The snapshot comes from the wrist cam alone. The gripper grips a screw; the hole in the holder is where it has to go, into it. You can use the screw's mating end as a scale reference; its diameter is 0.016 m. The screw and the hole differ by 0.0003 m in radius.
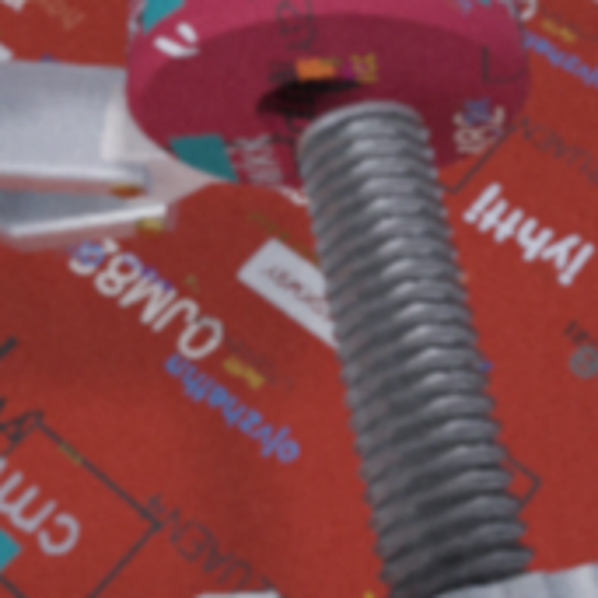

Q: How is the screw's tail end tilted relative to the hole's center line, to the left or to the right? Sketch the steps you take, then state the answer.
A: Tip at (360, 134)
50 mm back along its center line: (456, 566)
If it were straight, that would be at (383, 583)
The difference has a component of 72.8 px to the right
At about 10.08 px/mm, that's 72.8 / 10.08 = 7.2 mm
Its tail end leans asin(7.2 / 50) = 8° that way, so its tip points to the left
Answer: right
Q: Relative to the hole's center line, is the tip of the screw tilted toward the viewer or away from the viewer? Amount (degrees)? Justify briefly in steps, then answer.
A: If it were straight, the screw would be seen about 63° from end-on
It's seen about 60° from end-on
Its tail end leans 63 - 60 = 3° toward the viewer, so its tip points away from the viewer
Answer: away, 3°
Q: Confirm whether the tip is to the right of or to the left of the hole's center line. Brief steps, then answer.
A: Tip at (360, 134), hole at (323, 108)
Gap along the axis ≈ 5.0 mm
Pushed straight in, it lands at (358, 98)
Its miss has a component of 35.4 px to the right
Scale that way ≈ 8.19 px/mm
Offset = 35.4 / 8.19 = 4.3 mm
Answer: right
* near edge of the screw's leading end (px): (359, 103)
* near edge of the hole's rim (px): (321, 76)
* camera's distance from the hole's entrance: 16.2 cm
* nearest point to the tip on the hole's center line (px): (324, 145)
